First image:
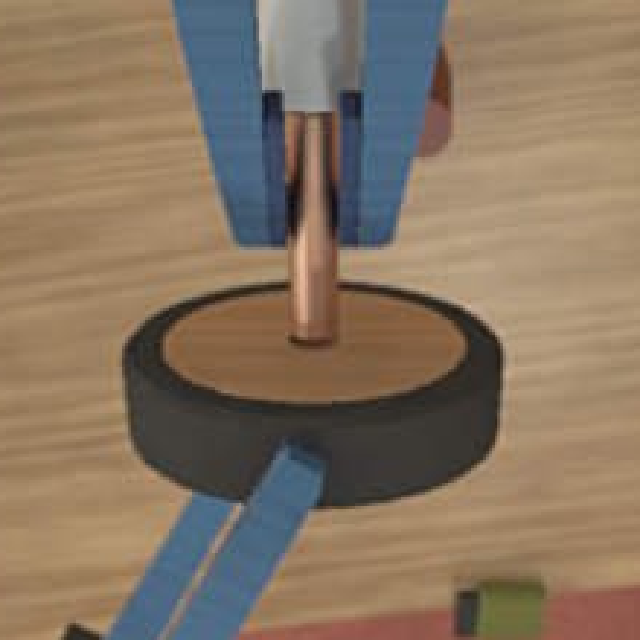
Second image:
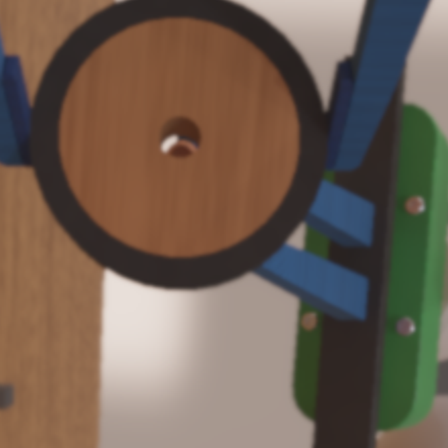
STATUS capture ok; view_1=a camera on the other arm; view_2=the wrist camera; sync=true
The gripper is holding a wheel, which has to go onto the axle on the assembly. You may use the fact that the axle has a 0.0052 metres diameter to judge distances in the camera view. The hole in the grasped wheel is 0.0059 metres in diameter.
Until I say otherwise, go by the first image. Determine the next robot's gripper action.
It's lined up and straight, so guide it straight on.
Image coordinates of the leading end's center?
[314, 339]
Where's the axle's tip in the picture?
[315, 338]
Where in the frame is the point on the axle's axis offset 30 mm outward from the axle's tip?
[318, 566]
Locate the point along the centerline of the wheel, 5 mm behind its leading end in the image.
[315, 380]
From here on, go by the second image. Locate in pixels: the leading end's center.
[180, 155]
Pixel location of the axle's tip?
[181, 155]
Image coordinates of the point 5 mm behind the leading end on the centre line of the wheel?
[180, 146]
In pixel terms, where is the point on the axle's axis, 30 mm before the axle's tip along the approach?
[182, 87]
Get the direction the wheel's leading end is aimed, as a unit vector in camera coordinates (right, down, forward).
[-0.05, 0.02, 1.00]
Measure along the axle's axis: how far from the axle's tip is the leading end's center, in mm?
0 mm
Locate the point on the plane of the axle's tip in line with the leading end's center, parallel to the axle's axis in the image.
[180, 155]
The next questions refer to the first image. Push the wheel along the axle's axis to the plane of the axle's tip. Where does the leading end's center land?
[314, 337]
